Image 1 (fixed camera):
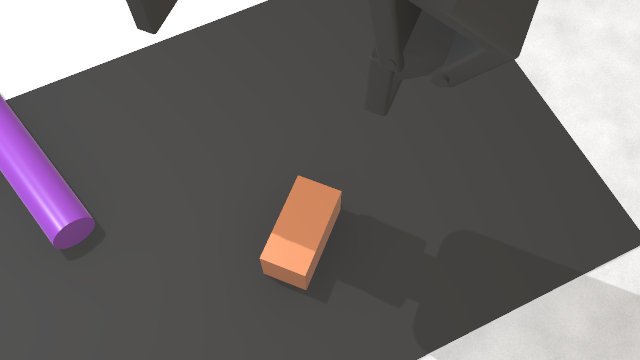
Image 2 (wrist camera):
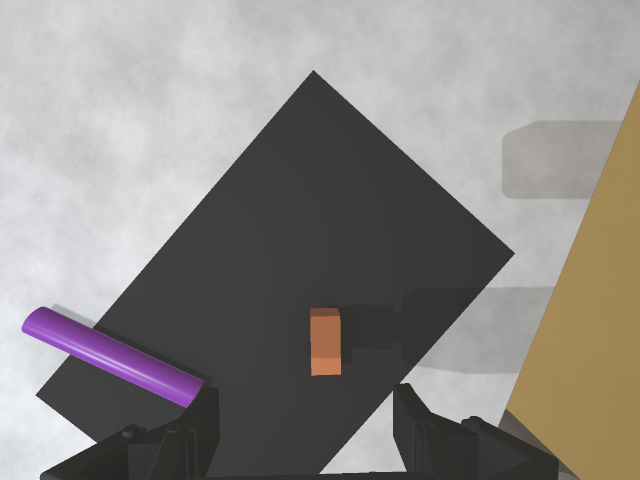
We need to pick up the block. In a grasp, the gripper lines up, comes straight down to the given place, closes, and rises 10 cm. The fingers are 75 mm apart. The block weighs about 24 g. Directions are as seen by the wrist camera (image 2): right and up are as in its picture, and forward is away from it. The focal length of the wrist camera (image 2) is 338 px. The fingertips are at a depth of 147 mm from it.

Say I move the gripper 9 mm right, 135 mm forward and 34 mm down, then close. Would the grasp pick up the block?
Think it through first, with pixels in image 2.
Open fingertips: (278, 371) and (368, 369)
Their height above the table: 9 mm
Way in: clear.
The fingers overlap it by 16 mm from their tips.
Width at the pads: 22 mm
Once gripped, the pads press on it head-on.
Weight: about 24 g
Center of mass: (324, 340), 22 mm horizontally from the middle of where it's gripped
The pads can hold that.
Answer: Yes

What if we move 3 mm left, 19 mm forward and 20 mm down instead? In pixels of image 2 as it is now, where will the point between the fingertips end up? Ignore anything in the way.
(302, 434)
